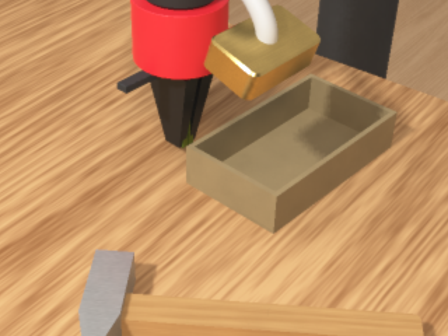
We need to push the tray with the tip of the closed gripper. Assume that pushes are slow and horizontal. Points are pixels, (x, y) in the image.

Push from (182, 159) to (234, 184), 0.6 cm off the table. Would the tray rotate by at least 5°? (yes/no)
yes

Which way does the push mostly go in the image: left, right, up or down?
right
